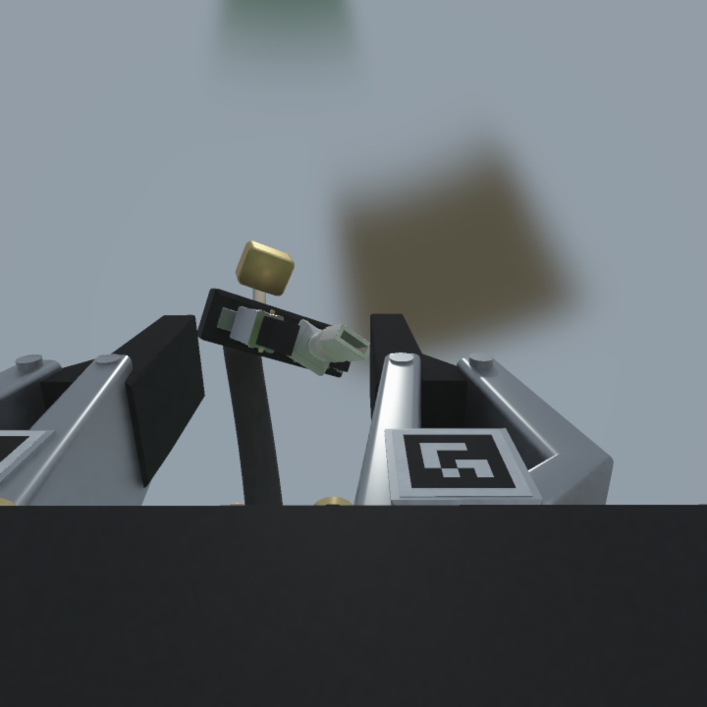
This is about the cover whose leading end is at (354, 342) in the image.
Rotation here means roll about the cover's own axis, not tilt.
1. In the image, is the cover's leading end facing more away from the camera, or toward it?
Toward
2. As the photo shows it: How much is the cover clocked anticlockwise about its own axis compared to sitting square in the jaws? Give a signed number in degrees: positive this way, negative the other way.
-16
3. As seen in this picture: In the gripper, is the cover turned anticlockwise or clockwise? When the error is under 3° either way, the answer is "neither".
Clockwise
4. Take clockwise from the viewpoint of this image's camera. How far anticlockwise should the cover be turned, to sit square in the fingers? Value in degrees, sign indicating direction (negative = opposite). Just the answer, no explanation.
16
